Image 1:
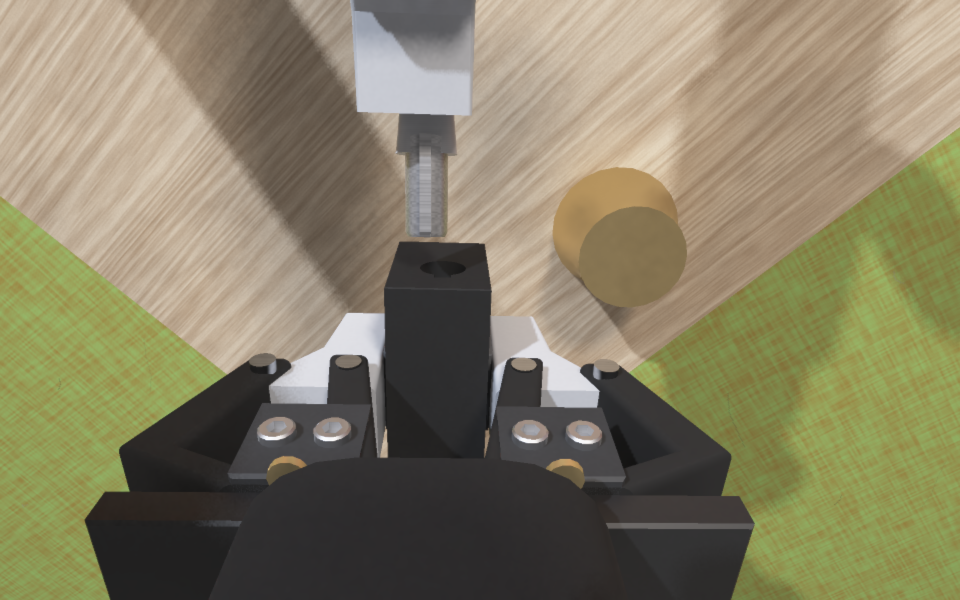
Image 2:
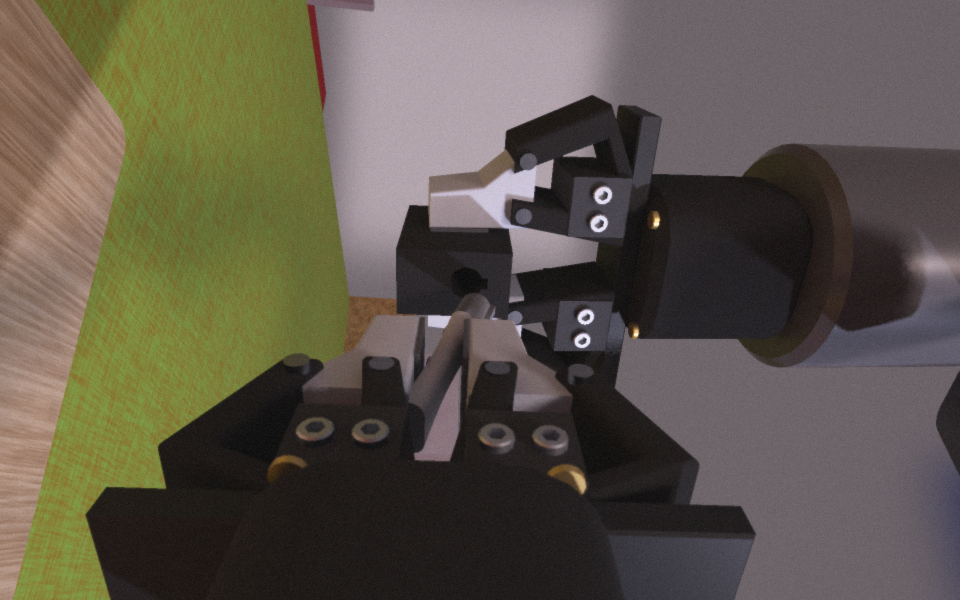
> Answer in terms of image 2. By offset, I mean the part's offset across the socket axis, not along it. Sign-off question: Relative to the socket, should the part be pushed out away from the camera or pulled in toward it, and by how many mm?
In toward the camera, 3.2 mm
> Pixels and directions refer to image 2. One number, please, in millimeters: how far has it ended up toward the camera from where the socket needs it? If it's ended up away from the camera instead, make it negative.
-3.2 mm
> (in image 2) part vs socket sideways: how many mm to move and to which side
2.6 mm, left
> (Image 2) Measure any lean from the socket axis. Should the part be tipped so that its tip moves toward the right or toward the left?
Its tip should move toward the left.
